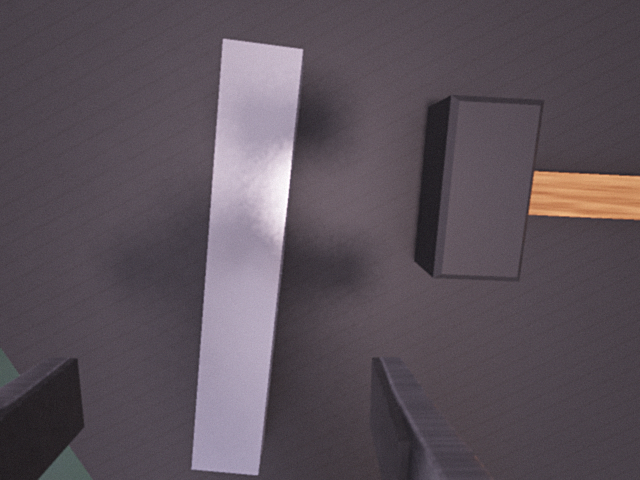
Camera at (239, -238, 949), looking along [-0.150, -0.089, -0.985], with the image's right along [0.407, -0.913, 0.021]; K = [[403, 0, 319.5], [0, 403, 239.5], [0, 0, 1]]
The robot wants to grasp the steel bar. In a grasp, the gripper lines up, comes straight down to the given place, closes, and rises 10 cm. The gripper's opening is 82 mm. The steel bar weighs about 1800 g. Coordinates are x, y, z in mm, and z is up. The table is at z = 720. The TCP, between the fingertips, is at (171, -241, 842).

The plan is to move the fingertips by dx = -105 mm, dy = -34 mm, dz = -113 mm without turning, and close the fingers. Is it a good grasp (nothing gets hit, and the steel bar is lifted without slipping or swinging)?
No.
